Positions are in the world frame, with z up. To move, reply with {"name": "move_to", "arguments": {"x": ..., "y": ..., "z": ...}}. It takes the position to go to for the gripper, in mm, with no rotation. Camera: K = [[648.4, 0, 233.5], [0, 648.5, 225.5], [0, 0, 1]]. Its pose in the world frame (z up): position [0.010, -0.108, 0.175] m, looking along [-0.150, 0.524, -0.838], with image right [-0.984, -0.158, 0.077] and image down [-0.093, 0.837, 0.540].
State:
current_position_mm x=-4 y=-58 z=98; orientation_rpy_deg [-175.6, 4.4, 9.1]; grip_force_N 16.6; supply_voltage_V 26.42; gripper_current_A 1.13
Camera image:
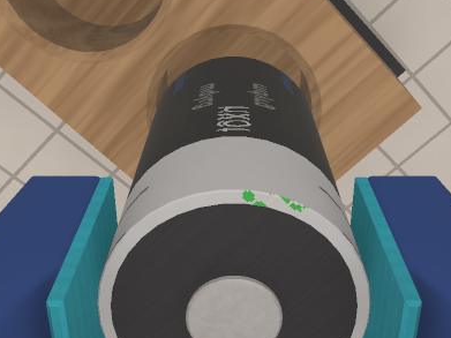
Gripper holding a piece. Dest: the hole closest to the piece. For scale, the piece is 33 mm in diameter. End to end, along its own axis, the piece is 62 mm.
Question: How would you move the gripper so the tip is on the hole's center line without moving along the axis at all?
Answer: {"name": "move_to", "arguments": {"x": -4, "y": -58, "z": 98}}
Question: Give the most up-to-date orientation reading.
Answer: [-175.6, 4.4, 9.1]
